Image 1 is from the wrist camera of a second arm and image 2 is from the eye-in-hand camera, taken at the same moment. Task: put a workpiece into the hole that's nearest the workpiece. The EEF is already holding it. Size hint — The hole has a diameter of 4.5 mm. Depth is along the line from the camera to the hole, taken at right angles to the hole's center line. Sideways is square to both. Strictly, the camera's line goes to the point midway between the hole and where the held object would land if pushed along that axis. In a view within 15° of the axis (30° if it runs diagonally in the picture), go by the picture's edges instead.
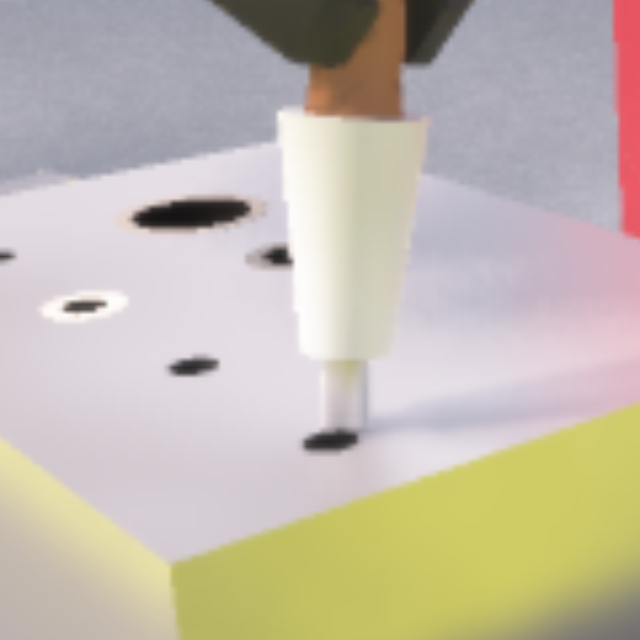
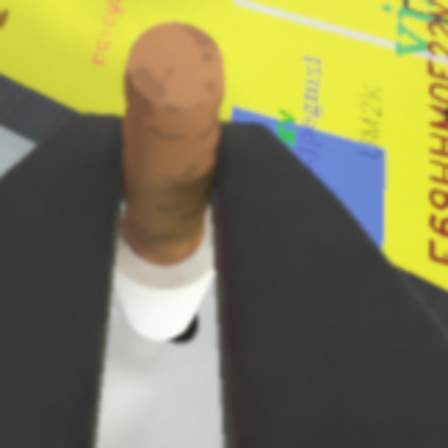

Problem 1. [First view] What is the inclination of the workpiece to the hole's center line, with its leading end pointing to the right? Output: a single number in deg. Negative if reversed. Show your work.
Leading end at (345, 424)
20 mm back along its center line: (352, 178)
If it were straight, that would be at (322, 185)
The difference has a component of 30.8 px to the right
At about 13.05 px/mm, that's 30.8 / 13.05 = 2.4 mm
Its top leans asin(2.4 / 20) = 7° that way, so its leading end points to the left
Answer: -7
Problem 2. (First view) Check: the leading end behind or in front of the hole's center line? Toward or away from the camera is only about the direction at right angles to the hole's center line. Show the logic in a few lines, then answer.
The first view: leading end at (345, 424), hole at (330, 441)
The second view: leading end at (157, 322), hole at (178, 321)
Let g be the gap along the axis, d the offset away from the first view's camera, and s the offset to the right in the first view
s ≈ 1.3 mm
In the first view it looks 1.3 mm out along the axis: 0.92 g + 0.39 d = 1.3
In the second view it looks -1.4 mm out along the axis: 0.37 g - 0.89 d + 0.27 s = -1.4
Solving: g = 0.5 mm, d = 2.2 mm
Answer: behind
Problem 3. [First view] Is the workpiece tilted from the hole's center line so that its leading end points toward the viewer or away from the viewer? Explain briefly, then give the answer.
If it were straight, the workpiece would be seen about 68° from end-on
It's seen about 75° from end-on
Its top leans 75 - 68 = 7° away from the viewer, so its leading end points toward the viewer
Answer: toward
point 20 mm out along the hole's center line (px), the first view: (306, 199)
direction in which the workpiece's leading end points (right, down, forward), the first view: [-0.05, 0.98, 0.18]
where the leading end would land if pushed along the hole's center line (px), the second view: (156, 323)
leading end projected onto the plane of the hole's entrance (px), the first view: (345, 429)
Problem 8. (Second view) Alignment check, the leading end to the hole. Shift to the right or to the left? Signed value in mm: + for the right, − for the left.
1.9
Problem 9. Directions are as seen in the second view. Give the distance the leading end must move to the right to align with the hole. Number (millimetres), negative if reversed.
1.9
